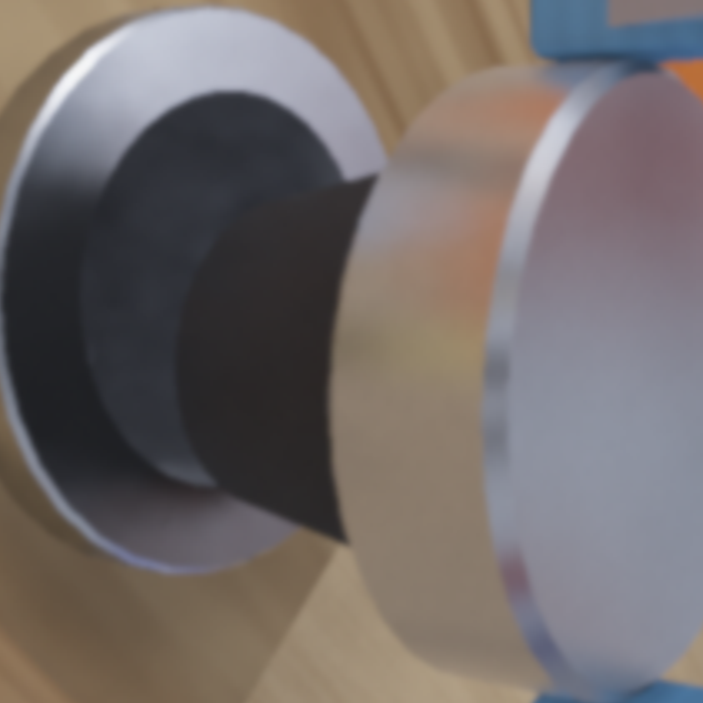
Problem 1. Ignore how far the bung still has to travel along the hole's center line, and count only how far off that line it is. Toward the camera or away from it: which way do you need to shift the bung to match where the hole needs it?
Toward

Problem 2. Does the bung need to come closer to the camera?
Yes.

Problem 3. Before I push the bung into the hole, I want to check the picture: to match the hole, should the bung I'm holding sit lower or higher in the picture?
higher
